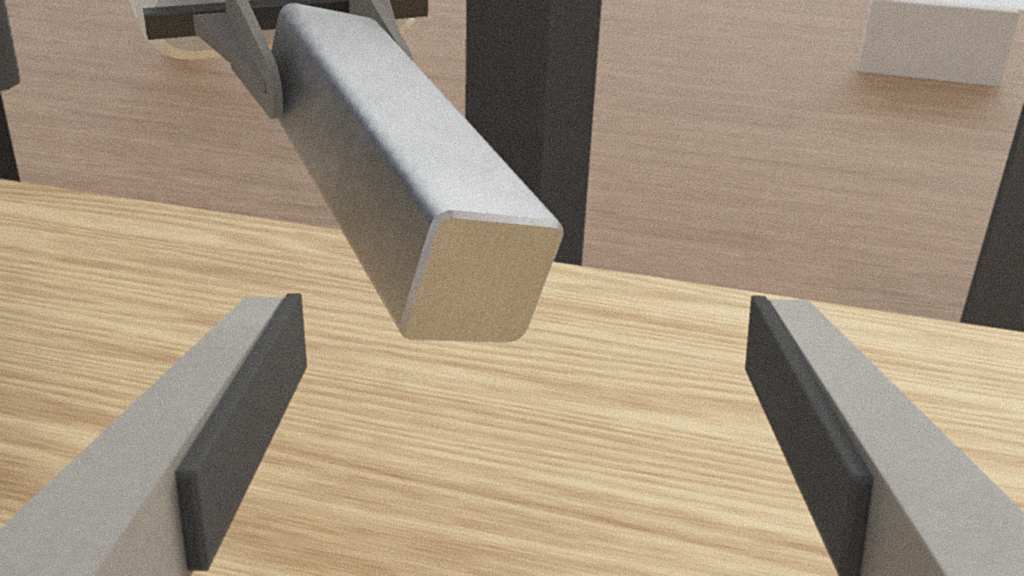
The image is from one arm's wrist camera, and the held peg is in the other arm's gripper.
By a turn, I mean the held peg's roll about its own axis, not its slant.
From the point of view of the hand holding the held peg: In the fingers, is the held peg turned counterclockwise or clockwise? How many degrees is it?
counterclockwise, 15°
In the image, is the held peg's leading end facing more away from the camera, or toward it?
toward
